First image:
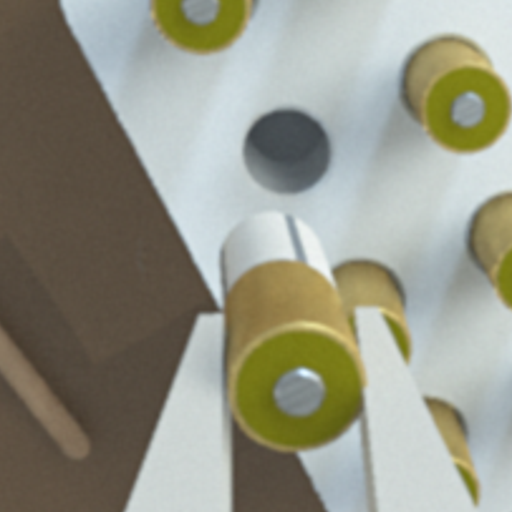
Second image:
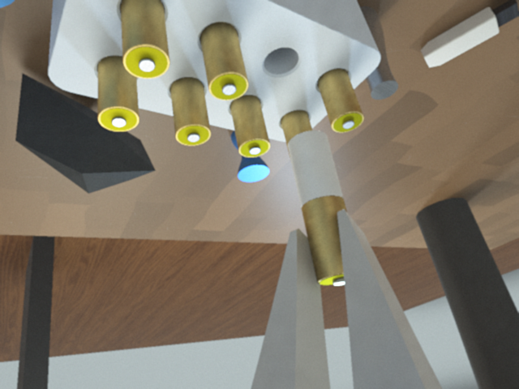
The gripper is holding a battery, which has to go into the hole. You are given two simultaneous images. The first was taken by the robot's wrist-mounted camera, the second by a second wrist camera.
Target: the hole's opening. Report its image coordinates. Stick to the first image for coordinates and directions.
(287, 153)

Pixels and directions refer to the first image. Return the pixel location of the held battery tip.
(271, 261)

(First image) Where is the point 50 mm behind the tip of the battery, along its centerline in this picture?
(298, 390)

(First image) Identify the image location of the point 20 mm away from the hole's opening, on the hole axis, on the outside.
(289, 181)

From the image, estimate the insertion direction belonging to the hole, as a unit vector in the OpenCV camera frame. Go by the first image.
[-0.15, -0.35, 0.92]

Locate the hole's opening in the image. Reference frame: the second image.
(281, 62)

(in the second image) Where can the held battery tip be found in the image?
(307, 141)

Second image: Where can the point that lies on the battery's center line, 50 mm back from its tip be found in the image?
(340, 279)

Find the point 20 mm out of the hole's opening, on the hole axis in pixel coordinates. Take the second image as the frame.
(292, 99)

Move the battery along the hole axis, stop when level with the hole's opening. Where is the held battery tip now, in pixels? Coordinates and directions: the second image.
(281, 51)

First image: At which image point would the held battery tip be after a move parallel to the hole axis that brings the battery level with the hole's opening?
(270, 184)

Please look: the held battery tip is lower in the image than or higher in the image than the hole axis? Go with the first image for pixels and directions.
lower

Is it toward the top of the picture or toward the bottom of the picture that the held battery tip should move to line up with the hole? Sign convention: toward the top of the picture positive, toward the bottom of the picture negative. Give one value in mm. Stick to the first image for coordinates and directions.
+5.3

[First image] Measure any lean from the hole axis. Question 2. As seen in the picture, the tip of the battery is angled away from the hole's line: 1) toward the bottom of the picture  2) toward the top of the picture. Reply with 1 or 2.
1

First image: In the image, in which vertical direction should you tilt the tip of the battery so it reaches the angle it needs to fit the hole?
Up

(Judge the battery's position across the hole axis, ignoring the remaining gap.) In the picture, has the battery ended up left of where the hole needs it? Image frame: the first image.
Yes

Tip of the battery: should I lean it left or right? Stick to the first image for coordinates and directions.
Right.

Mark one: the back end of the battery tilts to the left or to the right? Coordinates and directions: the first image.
right

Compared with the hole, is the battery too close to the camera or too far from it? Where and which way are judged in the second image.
Too close

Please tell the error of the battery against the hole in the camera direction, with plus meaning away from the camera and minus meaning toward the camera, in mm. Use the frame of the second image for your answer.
-6.0 mm
